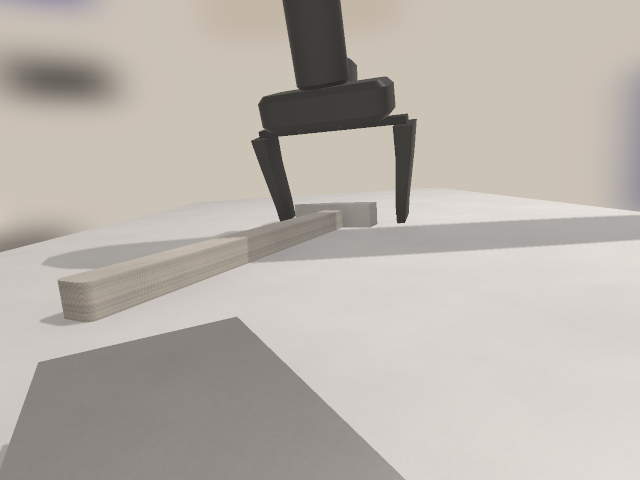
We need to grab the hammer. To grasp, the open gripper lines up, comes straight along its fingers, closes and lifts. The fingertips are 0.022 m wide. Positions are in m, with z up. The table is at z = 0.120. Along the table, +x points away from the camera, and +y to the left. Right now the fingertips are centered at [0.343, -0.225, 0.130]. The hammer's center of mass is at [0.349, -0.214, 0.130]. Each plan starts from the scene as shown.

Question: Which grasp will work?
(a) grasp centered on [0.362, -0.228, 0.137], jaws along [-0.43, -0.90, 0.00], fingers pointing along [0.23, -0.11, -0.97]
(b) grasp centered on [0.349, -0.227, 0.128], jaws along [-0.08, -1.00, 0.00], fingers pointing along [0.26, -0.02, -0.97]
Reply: (b)

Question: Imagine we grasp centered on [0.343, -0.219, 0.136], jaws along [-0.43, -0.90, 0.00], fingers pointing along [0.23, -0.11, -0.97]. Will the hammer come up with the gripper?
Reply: Yes

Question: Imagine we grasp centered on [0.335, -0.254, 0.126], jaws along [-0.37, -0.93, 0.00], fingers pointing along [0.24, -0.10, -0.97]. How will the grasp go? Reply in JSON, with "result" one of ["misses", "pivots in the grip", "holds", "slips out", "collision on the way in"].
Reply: {"result": "collision on the way in"}

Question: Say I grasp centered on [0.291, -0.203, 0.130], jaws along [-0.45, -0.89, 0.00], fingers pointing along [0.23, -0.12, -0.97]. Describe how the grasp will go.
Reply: It's held firmly, and lifts cleanly.

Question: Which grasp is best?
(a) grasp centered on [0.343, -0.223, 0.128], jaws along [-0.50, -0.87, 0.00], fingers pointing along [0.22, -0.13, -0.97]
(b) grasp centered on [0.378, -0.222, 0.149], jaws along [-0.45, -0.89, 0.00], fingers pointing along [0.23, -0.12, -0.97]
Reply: (a)

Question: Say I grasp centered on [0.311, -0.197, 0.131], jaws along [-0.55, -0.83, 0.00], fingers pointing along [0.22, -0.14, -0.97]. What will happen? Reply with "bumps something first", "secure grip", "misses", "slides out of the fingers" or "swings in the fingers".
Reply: secure grip

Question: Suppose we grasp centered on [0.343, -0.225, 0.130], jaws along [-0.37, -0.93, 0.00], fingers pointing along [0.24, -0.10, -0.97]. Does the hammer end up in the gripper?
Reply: Yes

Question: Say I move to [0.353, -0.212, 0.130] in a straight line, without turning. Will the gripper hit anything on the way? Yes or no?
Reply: No

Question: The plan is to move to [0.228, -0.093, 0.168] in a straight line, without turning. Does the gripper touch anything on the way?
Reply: No
